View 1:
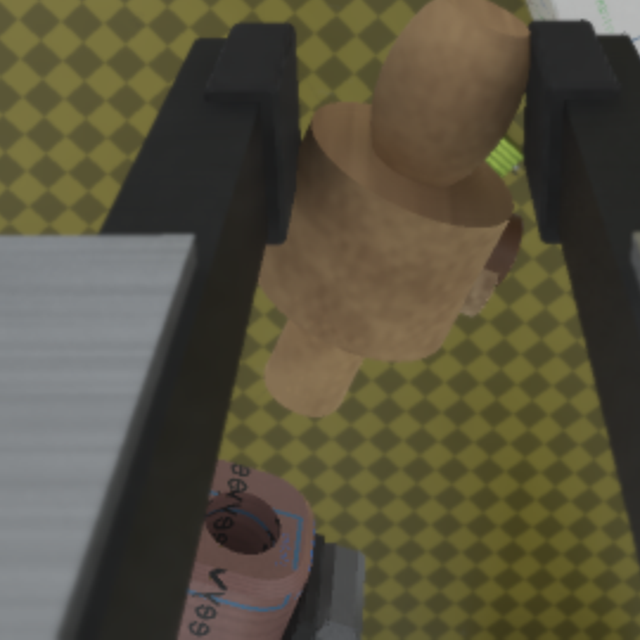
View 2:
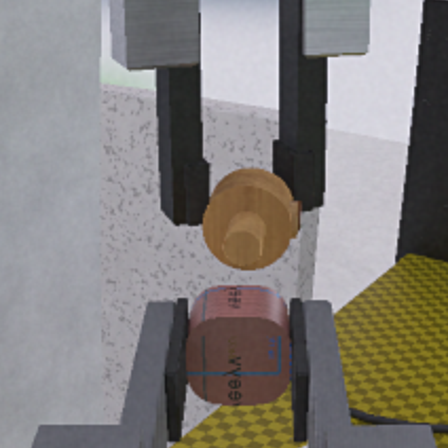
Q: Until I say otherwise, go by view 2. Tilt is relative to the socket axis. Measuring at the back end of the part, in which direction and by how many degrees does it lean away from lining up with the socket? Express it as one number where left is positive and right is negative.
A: -4.0°
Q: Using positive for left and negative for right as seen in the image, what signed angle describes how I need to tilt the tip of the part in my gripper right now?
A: -4.0°
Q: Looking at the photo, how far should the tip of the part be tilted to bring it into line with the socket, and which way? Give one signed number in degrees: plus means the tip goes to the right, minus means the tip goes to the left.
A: 4.0°
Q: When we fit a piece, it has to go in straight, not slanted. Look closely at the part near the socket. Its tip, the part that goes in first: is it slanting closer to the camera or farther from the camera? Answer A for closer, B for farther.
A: A
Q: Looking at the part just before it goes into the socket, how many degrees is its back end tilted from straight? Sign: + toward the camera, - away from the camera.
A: -1.6°
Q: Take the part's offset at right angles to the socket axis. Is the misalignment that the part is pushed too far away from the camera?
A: No
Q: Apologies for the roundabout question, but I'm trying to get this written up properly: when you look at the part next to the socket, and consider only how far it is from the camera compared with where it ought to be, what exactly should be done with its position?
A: Move it farther from the camera
